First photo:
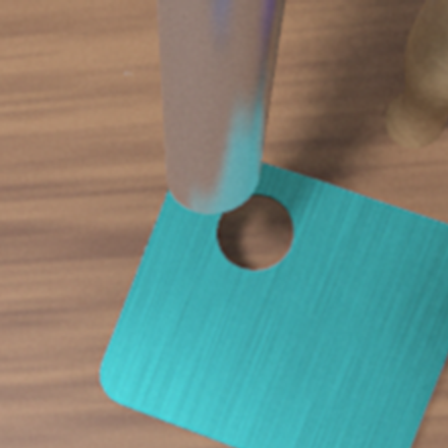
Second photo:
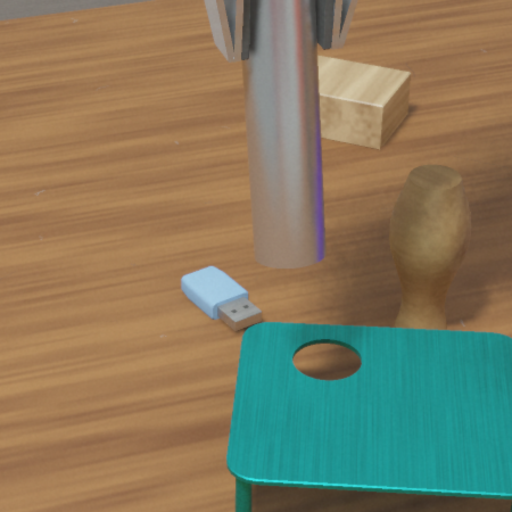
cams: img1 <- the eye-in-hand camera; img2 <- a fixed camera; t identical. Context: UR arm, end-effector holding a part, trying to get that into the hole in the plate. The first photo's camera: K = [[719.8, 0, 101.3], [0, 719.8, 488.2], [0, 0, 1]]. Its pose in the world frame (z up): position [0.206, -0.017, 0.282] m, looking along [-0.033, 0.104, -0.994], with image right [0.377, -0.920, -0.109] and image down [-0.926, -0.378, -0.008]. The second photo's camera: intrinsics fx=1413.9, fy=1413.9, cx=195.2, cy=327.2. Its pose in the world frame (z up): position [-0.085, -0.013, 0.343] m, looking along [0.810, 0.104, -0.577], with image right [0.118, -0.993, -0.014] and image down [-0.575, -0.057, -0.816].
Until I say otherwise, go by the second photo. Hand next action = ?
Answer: Swing the part's back end 5° to the right and 10° toward the viewer, pivoting on its bottom. Shift the part 12.8 mm to the right and 5.9 mm away from the viewer. Then push it straight in.
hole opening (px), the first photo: (254, 232)
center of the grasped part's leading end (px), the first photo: (212, 171)
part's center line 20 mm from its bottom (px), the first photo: (215, 110)
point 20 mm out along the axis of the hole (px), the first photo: (262, 204)
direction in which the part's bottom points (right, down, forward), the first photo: [0.12, 0.20, 0.97]
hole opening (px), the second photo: (327, 359)
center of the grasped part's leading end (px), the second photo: (290, 254)
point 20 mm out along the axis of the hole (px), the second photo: (329, 308)
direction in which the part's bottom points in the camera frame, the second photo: [0.08, 0.90, 0.42]
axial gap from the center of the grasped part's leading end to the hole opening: 43.2 mm
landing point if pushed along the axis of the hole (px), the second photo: (286, 368)
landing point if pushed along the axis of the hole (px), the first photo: (206, 237)
